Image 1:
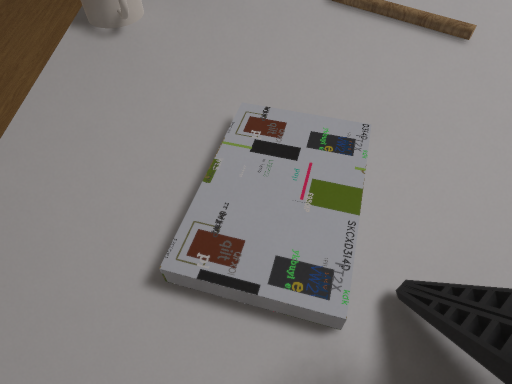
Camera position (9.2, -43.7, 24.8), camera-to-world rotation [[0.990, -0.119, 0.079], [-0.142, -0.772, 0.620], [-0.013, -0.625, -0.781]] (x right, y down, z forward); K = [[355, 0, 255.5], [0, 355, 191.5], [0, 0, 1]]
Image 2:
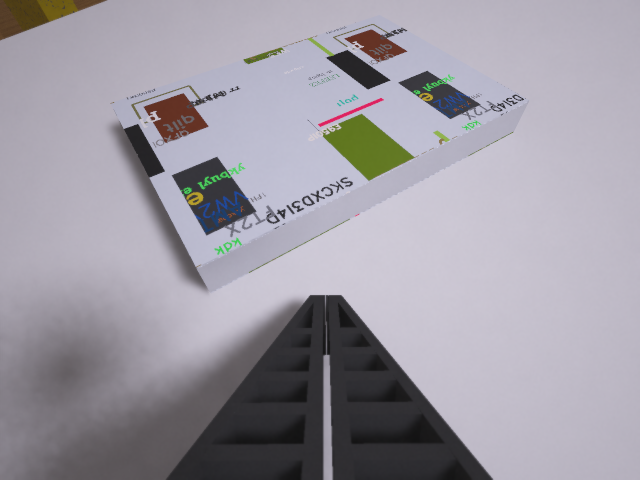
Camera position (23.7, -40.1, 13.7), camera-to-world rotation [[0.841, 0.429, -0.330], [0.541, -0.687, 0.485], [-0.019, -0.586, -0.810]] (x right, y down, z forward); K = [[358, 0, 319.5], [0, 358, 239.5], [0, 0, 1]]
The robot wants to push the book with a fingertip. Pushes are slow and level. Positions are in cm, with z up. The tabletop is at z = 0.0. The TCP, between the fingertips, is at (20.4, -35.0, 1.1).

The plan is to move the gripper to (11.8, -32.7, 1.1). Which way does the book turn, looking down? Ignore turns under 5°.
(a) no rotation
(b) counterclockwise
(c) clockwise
c

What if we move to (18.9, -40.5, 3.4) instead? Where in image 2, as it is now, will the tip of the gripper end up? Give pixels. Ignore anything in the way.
(174, 396)
